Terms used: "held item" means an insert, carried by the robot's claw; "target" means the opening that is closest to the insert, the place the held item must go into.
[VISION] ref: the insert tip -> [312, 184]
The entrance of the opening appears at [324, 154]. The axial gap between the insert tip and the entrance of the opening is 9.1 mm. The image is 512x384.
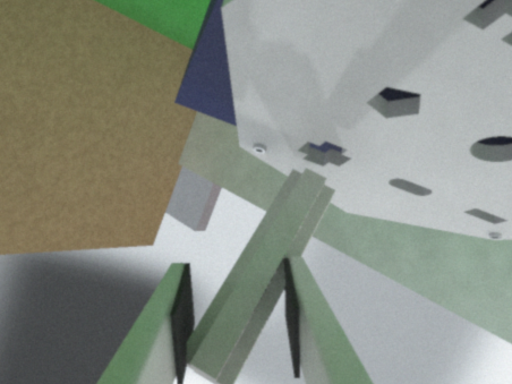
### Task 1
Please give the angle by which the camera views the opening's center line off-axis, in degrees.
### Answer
63 deg
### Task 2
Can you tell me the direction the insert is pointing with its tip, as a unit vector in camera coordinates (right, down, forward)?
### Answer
[0.47, -0.73, 0.50]
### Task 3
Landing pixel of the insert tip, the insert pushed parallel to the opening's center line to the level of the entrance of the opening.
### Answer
[316, 161]
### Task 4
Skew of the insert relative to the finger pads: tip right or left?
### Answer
Right
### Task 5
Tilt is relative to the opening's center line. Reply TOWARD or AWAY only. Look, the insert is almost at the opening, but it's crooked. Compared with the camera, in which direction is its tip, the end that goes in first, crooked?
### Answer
AWAY
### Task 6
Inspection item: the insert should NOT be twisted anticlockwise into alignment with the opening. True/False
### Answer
True
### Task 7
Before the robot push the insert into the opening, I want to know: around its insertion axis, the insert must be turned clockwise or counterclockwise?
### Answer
Clockwise
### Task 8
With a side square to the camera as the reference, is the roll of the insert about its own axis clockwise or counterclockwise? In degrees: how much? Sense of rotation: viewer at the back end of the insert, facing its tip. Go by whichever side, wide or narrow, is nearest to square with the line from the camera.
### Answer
Counterclockwise, 6 deg
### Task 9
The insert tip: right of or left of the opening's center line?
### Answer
Left
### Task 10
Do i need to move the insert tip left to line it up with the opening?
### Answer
No
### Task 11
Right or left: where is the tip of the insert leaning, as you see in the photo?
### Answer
right
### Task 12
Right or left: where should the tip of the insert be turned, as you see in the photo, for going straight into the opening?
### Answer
left
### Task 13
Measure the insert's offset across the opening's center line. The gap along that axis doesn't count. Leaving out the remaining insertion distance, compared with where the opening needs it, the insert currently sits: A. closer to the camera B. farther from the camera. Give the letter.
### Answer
B
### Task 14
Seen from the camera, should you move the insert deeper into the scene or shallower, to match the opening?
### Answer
Shallower
